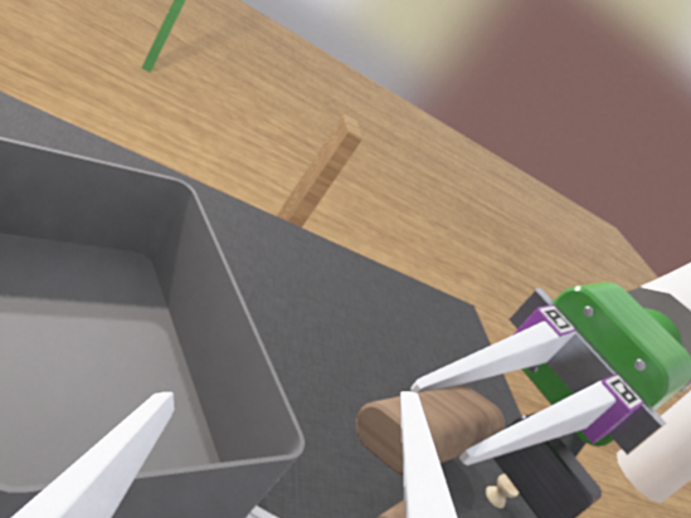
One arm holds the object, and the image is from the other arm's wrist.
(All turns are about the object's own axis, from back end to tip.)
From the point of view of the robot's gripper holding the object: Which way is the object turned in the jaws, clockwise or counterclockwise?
clockwise
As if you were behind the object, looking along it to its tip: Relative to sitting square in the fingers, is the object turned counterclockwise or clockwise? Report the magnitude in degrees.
clockwise, 20°
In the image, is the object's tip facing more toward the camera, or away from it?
toward
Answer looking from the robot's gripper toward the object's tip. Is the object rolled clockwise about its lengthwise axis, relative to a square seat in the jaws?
yes
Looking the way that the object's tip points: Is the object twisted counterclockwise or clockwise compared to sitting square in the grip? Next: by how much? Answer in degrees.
clockwise, 20°
